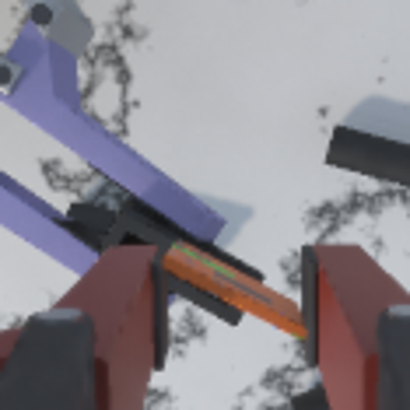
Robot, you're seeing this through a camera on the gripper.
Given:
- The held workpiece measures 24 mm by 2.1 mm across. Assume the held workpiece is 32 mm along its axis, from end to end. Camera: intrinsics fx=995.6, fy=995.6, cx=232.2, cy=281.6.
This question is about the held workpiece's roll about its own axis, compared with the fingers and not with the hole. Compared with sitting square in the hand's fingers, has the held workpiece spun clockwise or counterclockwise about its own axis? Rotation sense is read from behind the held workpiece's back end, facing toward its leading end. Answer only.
Clockwise
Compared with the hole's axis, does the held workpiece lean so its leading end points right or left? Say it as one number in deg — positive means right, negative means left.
0
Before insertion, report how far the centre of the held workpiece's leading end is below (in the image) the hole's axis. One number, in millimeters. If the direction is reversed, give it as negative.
-0.7
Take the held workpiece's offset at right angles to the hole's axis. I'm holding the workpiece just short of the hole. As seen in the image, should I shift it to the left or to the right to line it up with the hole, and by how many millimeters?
To the left, 11.3 mm
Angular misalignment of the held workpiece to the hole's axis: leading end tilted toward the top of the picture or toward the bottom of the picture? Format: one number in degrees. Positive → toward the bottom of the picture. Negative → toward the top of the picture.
0
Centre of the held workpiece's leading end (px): (234, 275)
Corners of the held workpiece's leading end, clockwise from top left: (178, 239), (296, 301), (291, 312), (172, 249)
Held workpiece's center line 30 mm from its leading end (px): (235, 296)
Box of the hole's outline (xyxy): [118, 230, 237, 307]
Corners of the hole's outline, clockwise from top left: (126, 230), (237, 293), (228, 307), (118, 244)
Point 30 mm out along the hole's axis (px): (168, 286)
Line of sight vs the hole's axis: 6°
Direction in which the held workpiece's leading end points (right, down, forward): [0.00, -0.11, 0.99]
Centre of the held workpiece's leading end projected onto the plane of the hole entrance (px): (234, 265)
